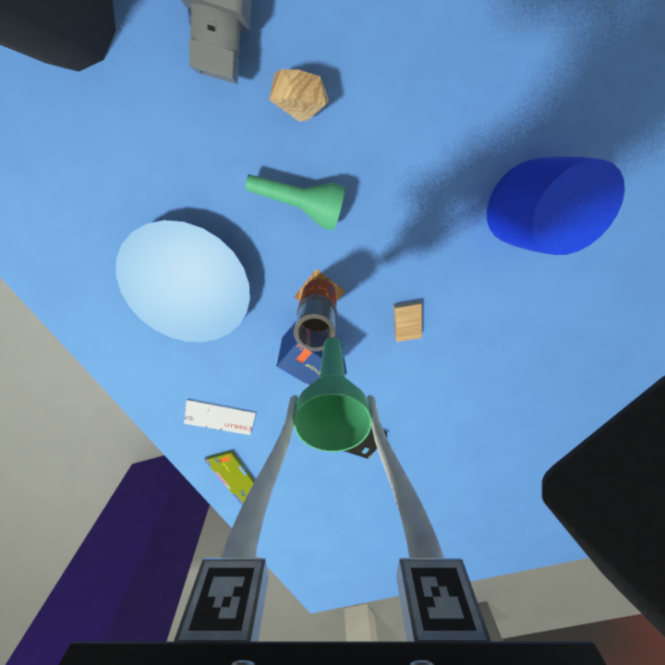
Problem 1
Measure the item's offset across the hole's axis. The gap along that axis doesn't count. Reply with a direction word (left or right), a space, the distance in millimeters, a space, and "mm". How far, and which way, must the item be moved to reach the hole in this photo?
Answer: left 13.2 mm
